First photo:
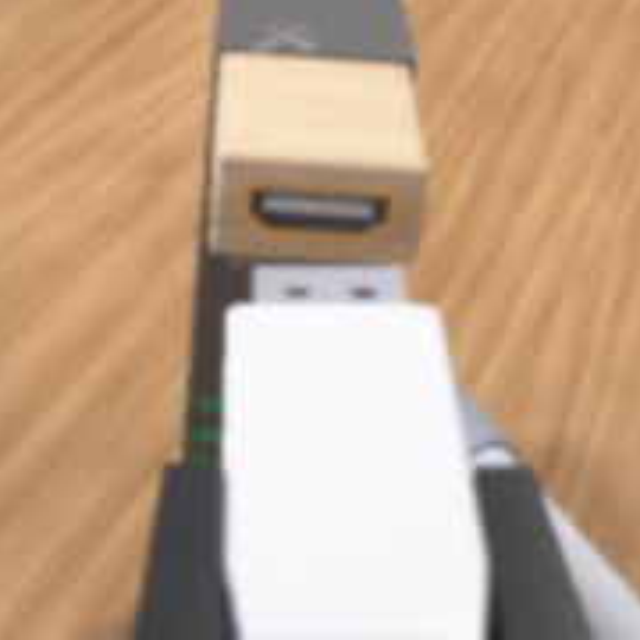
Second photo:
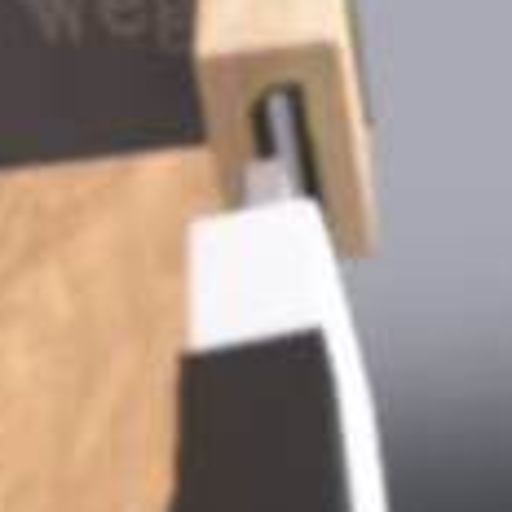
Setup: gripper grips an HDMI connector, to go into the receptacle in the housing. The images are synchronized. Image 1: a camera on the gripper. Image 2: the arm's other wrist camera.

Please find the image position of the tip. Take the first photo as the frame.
[327, 285]

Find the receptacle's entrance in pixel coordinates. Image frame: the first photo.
[318, 212]

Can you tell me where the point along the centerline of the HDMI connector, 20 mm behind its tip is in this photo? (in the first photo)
[339, 435]

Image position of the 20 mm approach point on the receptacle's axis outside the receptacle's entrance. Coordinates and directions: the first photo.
[328, 349]

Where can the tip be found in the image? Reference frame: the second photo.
[272, 237]

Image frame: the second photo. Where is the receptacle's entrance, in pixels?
[286, 157]

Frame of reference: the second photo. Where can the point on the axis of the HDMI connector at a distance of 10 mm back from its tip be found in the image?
[278, 322]

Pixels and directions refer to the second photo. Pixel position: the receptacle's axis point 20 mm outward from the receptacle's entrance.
[291, 319]

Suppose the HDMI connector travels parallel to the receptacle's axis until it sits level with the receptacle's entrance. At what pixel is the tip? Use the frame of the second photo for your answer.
[271, 165]

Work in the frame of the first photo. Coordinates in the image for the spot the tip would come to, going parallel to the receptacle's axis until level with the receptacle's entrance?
[322, 224]

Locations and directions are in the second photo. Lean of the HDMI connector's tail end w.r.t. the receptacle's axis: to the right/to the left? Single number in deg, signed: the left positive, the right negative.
-2.1

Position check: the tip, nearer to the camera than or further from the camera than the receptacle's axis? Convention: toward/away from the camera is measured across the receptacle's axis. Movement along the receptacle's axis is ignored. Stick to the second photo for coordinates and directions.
Further

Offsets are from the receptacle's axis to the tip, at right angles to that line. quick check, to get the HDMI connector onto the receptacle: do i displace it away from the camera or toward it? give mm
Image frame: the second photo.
toward the camera, 0.7 mm

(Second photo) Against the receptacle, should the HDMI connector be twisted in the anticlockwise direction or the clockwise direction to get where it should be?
clockwise

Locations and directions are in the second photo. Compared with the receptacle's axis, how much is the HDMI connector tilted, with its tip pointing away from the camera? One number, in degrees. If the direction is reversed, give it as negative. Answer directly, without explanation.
0.4

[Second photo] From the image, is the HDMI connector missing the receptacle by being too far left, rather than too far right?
Yes

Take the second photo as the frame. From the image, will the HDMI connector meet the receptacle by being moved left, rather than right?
No

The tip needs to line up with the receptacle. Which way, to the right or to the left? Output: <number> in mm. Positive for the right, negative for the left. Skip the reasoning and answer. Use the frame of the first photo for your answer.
-0.3
